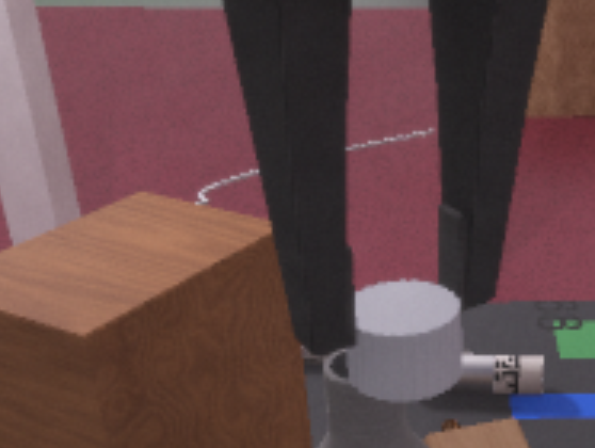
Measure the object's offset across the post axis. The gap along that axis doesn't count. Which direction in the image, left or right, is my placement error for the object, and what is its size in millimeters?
Right, 8.2 mm
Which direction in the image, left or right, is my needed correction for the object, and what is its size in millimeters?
Left, 8.2 mm
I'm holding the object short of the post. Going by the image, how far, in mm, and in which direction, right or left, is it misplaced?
8.2 mm, right
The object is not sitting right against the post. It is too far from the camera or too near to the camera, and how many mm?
Too near to the camera, by 4.4 mm.
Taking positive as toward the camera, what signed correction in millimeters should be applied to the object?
-4.4 mm
